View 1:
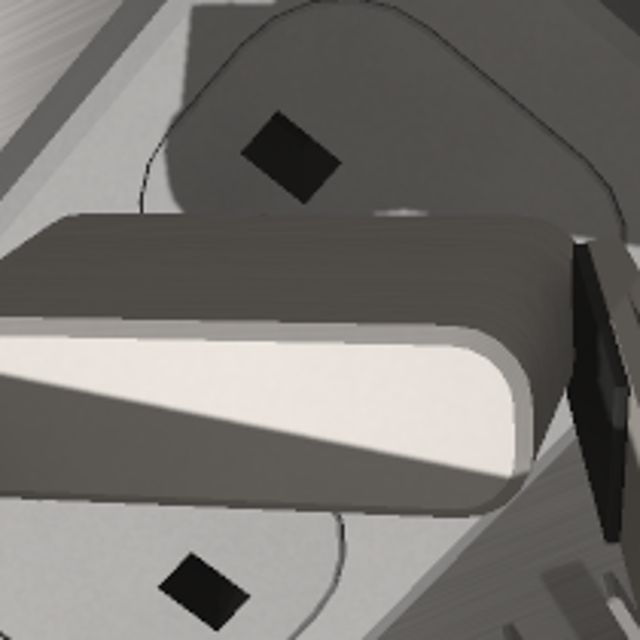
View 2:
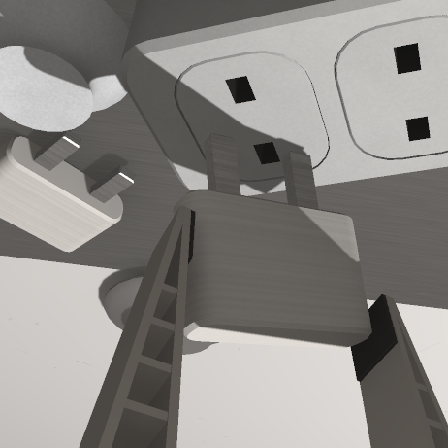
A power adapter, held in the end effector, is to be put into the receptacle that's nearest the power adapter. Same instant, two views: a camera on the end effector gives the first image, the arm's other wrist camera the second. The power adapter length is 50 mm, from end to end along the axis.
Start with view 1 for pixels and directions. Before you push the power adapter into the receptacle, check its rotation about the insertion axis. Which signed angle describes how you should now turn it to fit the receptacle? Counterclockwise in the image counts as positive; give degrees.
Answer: -44.1°
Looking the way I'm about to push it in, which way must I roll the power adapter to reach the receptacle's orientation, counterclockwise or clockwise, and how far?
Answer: Clockwise, 44.1°.
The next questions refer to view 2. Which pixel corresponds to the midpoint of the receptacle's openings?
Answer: [254, 123]
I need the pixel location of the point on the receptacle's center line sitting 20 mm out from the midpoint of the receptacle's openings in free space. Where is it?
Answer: [249, 184]
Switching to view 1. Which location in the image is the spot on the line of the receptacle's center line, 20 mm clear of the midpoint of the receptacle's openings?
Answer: [391, 313]
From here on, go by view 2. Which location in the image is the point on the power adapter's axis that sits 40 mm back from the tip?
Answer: [277, 297]
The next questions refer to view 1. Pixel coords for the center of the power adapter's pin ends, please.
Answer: [355, 234]
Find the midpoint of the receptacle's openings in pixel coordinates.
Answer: [383, 232]
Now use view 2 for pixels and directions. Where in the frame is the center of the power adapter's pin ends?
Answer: [258, 147]
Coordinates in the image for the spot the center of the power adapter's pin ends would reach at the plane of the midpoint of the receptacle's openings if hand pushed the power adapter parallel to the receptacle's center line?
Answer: [260, 132]
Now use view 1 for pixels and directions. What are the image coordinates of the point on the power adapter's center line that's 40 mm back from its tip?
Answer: [228, 375]
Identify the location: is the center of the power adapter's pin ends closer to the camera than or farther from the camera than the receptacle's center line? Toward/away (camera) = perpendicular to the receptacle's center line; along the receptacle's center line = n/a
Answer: Closer
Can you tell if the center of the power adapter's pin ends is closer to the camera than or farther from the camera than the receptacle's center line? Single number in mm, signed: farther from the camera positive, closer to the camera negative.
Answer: -1.9
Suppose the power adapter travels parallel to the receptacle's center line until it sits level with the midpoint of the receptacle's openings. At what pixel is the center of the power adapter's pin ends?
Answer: [354, 215]
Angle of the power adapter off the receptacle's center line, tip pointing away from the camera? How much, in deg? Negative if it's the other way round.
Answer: 5.4
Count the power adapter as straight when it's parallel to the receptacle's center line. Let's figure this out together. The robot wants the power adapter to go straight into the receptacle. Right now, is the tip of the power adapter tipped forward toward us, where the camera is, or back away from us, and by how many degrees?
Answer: Back away from us, 5.4 degrees.
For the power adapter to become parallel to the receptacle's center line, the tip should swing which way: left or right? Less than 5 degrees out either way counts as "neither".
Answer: Left
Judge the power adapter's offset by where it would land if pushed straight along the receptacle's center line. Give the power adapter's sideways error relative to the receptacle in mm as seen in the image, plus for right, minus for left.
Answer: -2.6 mm
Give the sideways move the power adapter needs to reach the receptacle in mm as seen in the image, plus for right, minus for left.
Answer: +2.6 mm
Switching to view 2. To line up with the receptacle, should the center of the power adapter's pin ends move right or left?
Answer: Left
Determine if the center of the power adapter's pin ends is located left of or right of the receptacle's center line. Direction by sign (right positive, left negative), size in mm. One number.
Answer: 1.6
